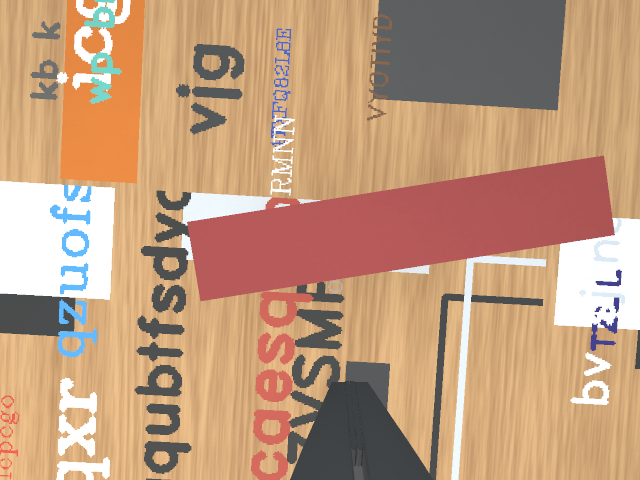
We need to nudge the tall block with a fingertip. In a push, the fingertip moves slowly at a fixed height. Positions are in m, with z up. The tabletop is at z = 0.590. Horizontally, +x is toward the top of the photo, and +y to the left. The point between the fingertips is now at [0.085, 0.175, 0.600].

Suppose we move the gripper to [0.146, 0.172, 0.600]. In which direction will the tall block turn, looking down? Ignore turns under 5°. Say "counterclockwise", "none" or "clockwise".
clockwise

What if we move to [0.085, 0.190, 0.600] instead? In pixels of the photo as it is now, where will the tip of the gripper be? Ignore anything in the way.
[301, 388]

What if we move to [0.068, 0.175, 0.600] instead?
[349, 439]
